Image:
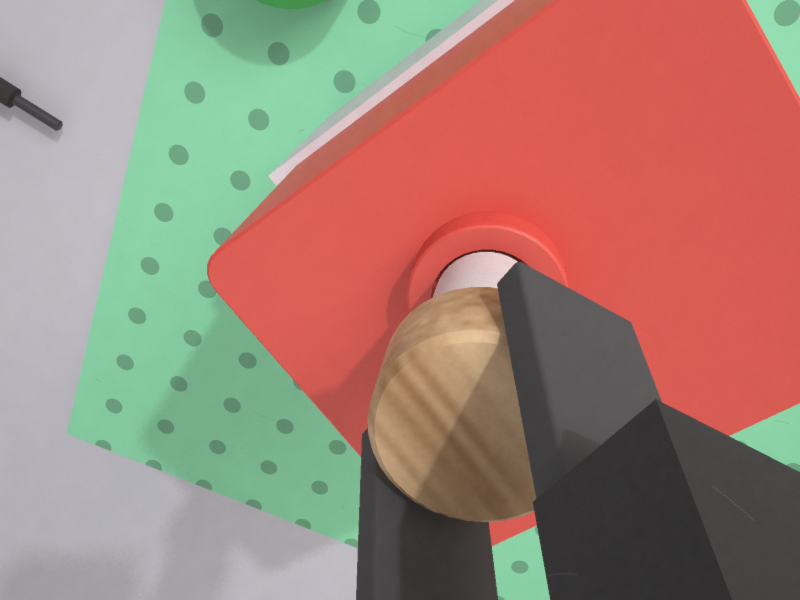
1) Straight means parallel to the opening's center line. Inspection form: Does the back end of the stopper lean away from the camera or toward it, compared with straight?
The back end leans 2.3° toward the camera.
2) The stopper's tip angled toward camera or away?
away
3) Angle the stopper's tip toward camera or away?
toward
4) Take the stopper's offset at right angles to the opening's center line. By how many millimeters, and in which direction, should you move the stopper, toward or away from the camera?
1.6 mm away from the camera
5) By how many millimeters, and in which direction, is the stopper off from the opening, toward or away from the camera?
1.6 mm toward the camera
